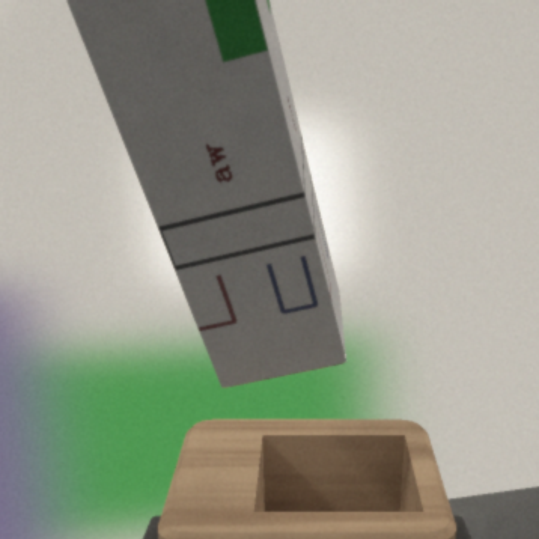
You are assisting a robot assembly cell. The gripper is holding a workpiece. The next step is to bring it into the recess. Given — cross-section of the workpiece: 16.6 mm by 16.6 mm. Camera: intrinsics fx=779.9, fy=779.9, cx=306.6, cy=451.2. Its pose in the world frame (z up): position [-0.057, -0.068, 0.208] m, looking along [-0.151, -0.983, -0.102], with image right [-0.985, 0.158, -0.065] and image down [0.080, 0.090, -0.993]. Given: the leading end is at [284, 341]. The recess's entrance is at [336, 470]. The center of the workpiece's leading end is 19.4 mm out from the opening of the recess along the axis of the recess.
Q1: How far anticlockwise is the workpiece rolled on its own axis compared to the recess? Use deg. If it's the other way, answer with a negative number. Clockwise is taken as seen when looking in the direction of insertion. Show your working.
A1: Across its leading end, its midline runs from [231, 353] to [338, 330]
Matched to the recess, that would run from [231, 353] to [338, 330]
So it's rolled about 0°
Final answer: 0

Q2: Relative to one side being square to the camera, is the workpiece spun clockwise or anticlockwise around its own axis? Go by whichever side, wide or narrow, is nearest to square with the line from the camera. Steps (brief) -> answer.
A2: Across its leading end, its midline runs from [231, 353] to [338, 330]
Square to the camera, that would run from [232, 358] to [337, 325]
So it's rolled about 10° clockwise
Final answer: Clockwise

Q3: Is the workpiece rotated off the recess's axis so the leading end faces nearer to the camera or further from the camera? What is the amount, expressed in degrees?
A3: Further, 16°

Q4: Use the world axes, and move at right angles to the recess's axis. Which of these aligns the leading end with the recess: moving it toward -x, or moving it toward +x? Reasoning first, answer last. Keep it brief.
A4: Move to the right ≈ 7.4 mm, along [-0.98, 0.16, -0.07]
Move further from the camera ≈ -1.4 mm, along [-0.18, -0.91, 0.38]
x: 7.4 × -0.98 + -1.4 × -0.18 = -7.0 mm
Final answer: -x

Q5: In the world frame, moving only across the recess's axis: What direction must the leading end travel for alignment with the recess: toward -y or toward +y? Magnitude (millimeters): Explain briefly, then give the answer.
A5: Move to the right ≈ 7.4 mm, along [-0.98, 0.16, -0.07]
Move further from the camera ≈ -1.4 mm, along [-0.18, -0.91, 0.38]
y: 7.4 × 0.16 + -1.4 × -0.91 = 2.5 mm
Final answer: +y, 2.5 mm

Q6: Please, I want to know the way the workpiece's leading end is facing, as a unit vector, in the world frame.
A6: [-0.27, -0.56, -0.78]

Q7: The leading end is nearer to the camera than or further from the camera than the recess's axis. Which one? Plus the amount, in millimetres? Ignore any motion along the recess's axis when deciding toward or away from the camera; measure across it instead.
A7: Further, 1.4 mm

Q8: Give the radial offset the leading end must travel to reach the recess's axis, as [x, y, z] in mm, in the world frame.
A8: [-7.0, 2.4, -1.0]

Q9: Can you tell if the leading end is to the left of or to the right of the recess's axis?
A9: Left

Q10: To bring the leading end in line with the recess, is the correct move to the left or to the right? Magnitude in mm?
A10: Right, 7.4 mm

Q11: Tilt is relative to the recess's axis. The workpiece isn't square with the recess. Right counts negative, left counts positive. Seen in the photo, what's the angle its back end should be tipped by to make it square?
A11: -13°

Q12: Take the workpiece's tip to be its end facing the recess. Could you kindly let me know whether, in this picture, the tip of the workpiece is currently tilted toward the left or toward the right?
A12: The tip is tilted toward the right.

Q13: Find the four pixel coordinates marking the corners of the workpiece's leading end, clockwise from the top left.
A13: [234, 322], [335, 300], [341, 364], [229, 387]

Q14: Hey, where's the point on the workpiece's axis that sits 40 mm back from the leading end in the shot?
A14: [187, 31]

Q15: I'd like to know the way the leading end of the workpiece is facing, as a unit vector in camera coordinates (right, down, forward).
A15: [0.23, 0.70, 0.67]

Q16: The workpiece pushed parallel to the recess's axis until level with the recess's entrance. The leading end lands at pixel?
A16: [286, 465]

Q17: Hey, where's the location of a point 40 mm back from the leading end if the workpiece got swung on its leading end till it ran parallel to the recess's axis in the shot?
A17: [279, 6]

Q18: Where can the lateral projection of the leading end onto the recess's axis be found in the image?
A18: [338, 345]
